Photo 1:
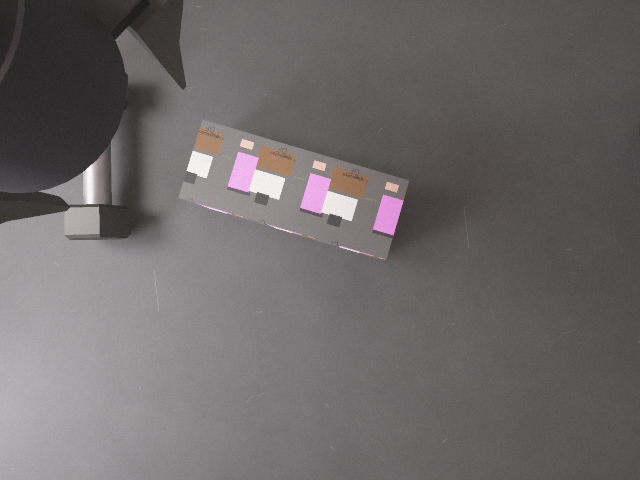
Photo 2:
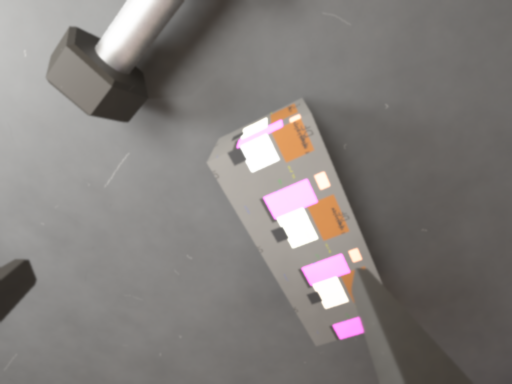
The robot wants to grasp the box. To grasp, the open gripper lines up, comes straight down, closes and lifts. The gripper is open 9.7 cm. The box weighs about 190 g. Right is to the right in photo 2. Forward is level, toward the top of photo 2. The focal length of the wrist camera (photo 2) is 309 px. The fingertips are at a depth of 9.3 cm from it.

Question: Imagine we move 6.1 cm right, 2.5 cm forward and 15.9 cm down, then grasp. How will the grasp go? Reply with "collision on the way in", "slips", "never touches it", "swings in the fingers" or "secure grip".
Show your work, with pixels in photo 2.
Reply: Open fingertips: (254, 99) and (389, 101)
Their height above the table: 1.2 cm
Way in: clear.
The fingers overlap it by 4.3 cm from their tips.
They meet a corner or a slope.
That's too steep for friction to hold.
Answer: slips
